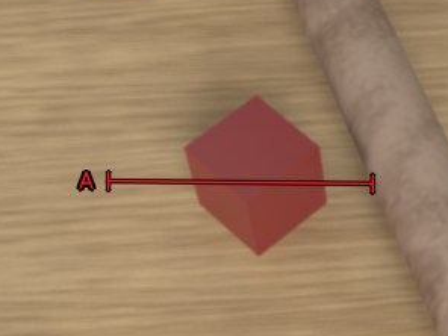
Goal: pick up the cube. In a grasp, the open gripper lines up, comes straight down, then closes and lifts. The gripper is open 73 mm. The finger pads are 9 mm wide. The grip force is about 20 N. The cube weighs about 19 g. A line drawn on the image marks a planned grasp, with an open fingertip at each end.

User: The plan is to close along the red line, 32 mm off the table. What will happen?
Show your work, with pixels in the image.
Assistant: Open fingertips: (108, 181) and (372, 183)
Way in: clear.
Between the pads: nothing. They close 5 mm short of it.
Answer: The fingers miss it, and close on air.
